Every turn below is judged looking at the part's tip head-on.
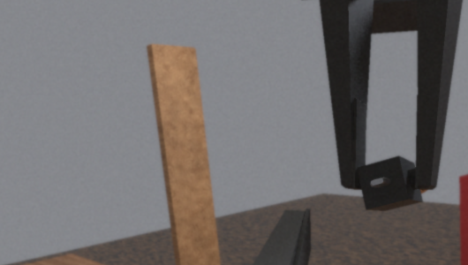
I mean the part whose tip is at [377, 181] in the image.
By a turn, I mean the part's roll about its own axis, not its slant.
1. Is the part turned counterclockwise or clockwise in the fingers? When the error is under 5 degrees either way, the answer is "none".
counterclockwise

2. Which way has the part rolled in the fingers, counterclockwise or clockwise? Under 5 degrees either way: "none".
counterclockwise
